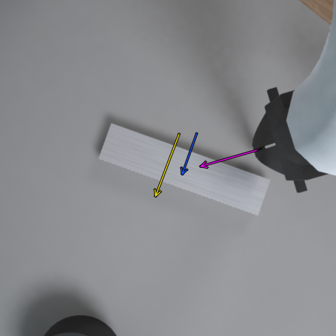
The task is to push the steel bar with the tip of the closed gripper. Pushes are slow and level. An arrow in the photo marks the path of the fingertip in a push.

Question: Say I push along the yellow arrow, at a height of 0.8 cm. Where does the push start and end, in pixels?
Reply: From (179, 133) to (155, 196)

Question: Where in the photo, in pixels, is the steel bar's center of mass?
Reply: (183, 169)

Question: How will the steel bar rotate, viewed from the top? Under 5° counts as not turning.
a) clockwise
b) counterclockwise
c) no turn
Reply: b
